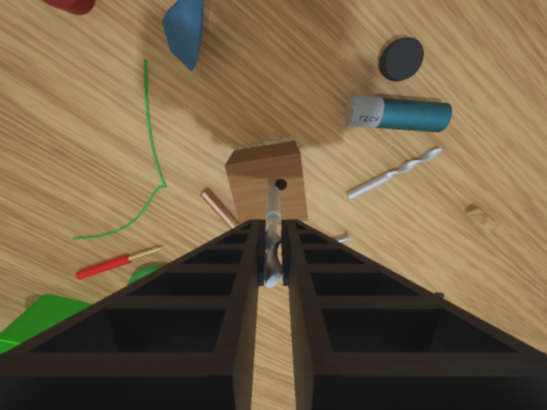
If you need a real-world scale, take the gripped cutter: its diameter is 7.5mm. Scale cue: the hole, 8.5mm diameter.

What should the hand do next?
Shift the gripped cutter 5 mm right. Then push it straight in.

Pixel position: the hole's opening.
(281, 184)

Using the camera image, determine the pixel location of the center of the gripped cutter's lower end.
(273, 190)

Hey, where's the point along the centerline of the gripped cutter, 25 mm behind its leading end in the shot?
(273, 208)

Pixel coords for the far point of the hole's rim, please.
(281, 190)

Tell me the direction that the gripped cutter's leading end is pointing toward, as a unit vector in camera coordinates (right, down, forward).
[0.00, -0.43, 0.90]

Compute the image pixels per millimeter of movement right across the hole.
1.5

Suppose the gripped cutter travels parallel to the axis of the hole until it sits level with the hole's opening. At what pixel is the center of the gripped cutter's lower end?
(273, 185)

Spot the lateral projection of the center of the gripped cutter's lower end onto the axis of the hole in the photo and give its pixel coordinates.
(281, 190)
